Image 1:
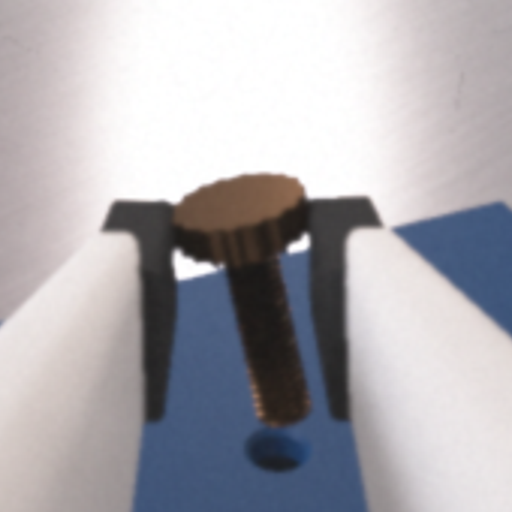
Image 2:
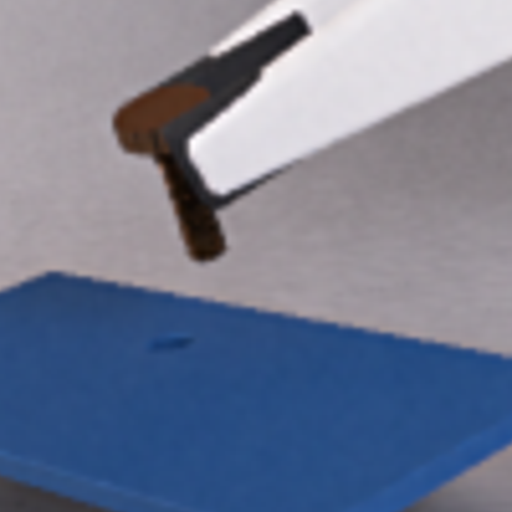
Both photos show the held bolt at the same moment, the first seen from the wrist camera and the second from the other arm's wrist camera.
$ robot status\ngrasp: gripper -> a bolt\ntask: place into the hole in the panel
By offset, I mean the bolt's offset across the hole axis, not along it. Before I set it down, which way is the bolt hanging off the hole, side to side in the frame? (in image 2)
Right
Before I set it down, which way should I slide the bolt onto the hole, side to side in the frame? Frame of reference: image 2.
Left
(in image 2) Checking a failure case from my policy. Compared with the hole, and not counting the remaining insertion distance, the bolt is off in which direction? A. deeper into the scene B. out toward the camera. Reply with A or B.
A
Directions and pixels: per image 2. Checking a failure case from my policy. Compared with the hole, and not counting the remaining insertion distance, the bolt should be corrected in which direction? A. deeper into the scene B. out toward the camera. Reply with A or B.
B
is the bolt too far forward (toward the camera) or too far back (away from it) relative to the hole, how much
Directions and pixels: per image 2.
too far back, 3 mm
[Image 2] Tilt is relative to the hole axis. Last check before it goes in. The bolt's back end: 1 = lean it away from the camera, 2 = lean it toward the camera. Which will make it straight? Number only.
1
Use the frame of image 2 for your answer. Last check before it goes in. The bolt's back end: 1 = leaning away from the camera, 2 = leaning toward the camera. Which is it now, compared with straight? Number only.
2
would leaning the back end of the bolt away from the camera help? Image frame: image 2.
yes
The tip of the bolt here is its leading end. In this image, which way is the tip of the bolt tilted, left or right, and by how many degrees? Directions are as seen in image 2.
Right, 4.9 degrees
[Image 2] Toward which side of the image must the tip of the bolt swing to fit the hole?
Left
